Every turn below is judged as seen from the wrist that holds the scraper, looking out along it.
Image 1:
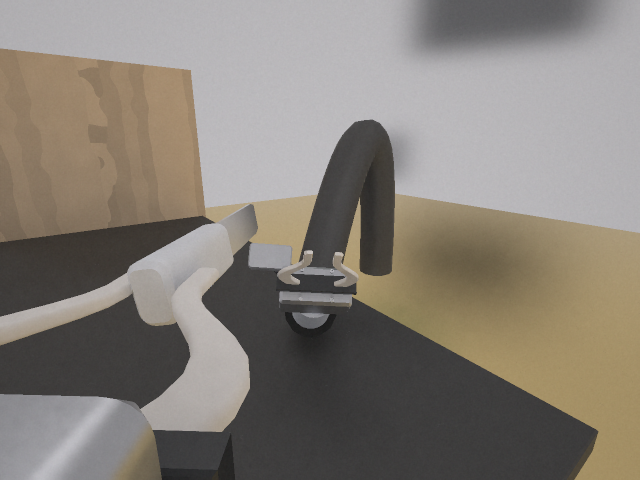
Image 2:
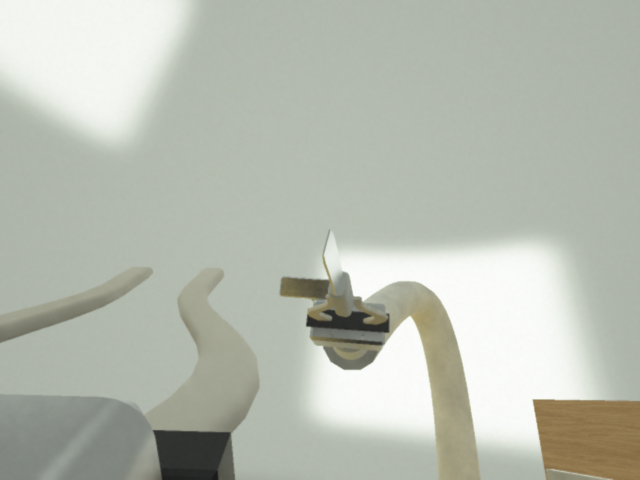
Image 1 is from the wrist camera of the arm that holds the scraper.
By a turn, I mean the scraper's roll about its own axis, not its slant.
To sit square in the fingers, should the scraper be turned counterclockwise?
No

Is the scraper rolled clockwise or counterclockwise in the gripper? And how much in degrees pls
Counterclockwise, 8°
